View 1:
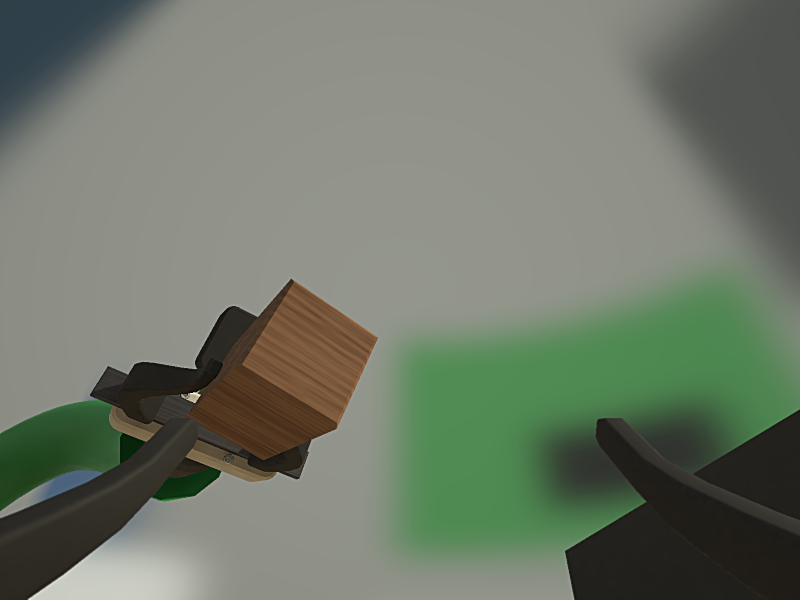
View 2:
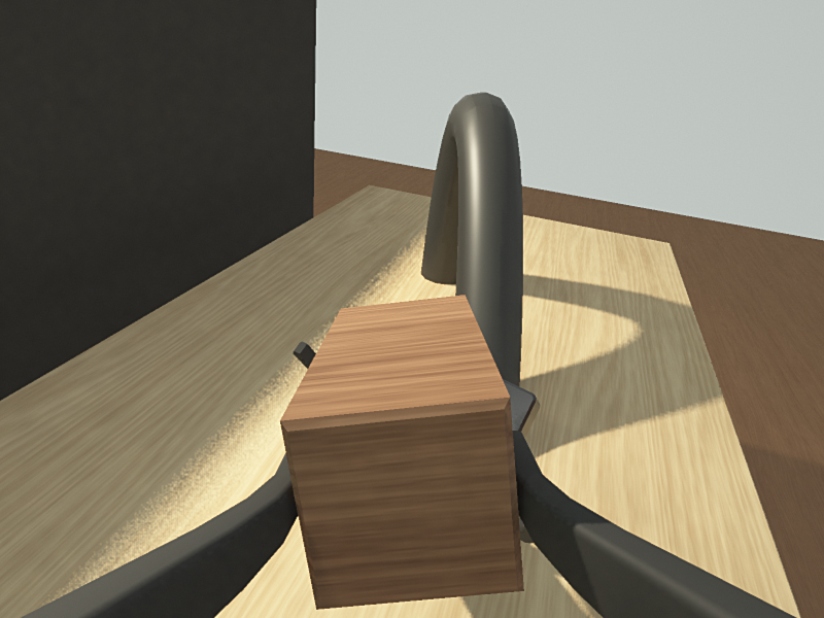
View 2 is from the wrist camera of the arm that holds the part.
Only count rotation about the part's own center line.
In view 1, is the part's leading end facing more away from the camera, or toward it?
Toward
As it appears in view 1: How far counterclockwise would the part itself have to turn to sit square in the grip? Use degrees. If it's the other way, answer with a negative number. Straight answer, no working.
7
